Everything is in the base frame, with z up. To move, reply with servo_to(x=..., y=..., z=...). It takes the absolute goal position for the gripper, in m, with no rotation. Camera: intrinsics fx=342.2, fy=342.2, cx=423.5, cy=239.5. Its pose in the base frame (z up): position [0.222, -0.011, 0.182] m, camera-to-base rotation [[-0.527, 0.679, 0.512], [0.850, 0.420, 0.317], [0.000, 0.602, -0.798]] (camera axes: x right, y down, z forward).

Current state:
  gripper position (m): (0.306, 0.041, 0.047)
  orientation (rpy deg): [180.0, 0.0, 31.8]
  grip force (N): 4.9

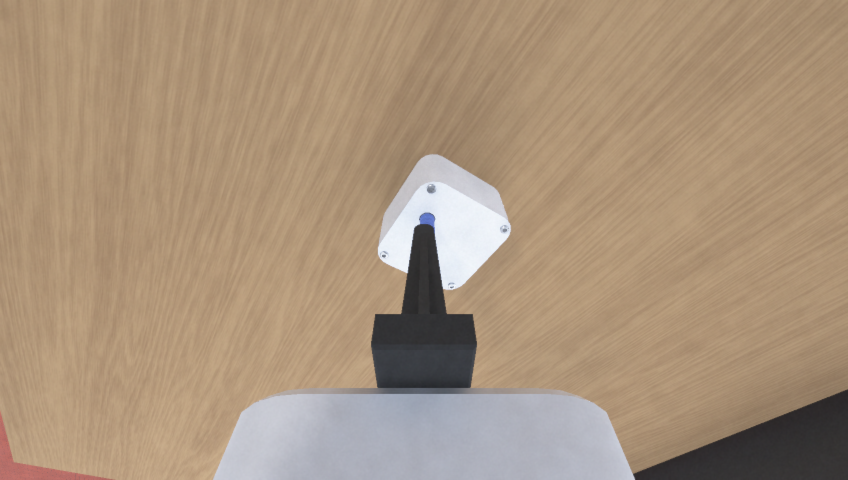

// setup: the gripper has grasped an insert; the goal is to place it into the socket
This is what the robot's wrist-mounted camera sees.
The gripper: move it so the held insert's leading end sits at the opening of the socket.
servo_to(x=0.306, y=0.041, z=0.047)
